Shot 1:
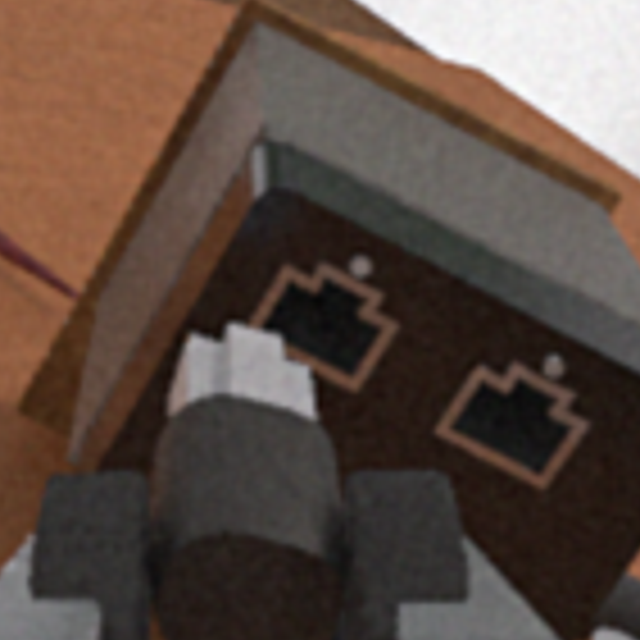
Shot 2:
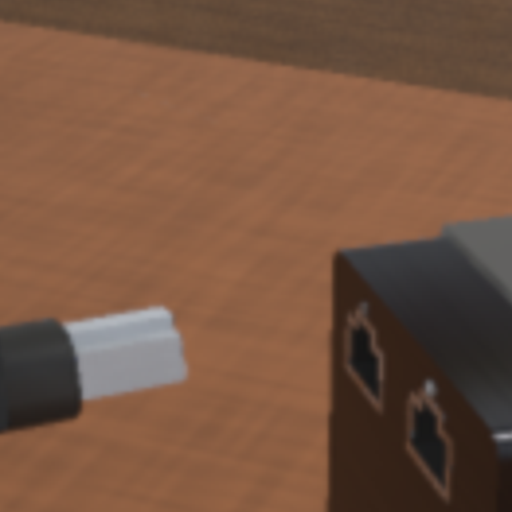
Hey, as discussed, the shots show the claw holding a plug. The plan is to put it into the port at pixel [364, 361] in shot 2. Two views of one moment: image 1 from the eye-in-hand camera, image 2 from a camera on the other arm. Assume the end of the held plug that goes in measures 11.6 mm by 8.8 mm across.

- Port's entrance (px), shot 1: (321, 329)
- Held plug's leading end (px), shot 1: (238, 379)
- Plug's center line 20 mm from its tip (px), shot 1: (244, 497)
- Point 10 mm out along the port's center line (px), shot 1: (326, 368)
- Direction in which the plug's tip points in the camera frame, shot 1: [0.05, -0.34, 0.94]
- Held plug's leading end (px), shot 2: (172, 347)
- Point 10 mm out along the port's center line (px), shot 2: (296, 371)
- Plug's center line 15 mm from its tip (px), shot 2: (68, 367)
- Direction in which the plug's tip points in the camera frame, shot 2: [0.91, -0.18, 0.37]
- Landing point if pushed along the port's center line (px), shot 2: (338, 324)
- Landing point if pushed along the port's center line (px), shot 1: (237, 279)

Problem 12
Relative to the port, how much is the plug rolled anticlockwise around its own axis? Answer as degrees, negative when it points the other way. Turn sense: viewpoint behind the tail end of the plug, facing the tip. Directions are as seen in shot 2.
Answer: +12.4

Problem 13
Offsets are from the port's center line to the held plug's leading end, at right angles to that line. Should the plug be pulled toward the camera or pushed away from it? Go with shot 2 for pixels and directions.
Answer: pulled

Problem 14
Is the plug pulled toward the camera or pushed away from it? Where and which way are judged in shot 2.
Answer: pushed

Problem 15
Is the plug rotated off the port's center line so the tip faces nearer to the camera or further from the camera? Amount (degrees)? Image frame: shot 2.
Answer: 1.0° further

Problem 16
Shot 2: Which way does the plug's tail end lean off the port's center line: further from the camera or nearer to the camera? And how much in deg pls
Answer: 1.0° nearer
